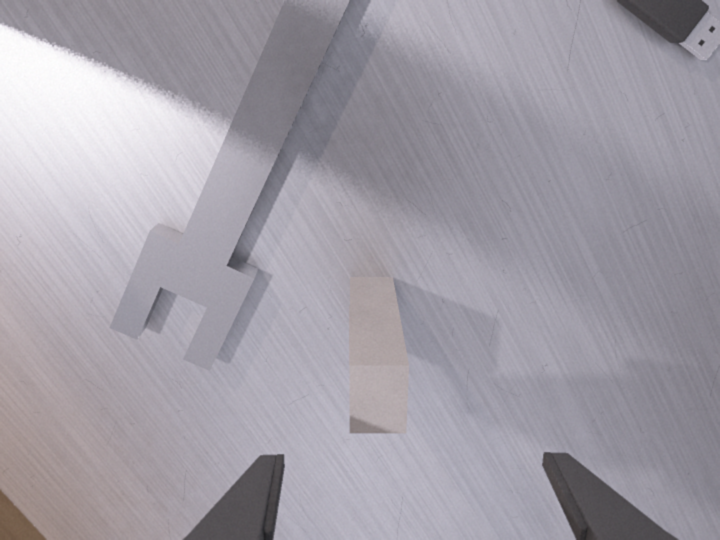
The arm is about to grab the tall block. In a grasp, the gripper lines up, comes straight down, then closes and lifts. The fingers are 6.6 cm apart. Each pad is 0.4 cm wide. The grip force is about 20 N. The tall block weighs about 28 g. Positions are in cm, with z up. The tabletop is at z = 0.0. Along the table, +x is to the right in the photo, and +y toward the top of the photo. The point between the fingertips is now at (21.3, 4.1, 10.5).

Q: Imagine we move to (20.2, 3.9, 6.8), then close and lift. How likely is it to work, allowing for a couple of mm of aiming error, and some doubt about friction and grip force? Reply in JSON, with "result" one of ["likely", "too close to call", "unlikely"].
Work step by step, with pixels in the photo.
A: Open fingertips: (263, 392) and (474, 391)
Their height above the table: 6.8 cm
Way in: clear.
The fingers overlap it by 0.8 cm from their tips.
Width at the pads: 1.7 cm
Once gripped, the pads press on it head-on.
Weight: about 28 g
Center of mass: (374, 344), 0.2 cm horizontally from the middle of where it's gripped
The pads can hold that.
Answer: {"result": "likely"}

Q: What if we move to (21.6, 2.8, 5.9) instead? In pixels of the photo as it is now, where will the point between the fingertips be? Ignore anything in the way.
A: (407, 406)

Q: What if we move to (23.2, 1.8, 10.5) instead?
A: (482, 531)

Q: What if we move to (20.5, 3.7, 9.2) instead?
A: (381, 441)

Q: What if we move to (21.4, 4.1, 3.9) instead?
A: (398, 343)

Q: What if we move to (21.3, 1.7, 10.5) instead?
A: (411, 534)

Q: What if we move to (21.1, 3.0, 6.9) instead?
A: (394, 419)
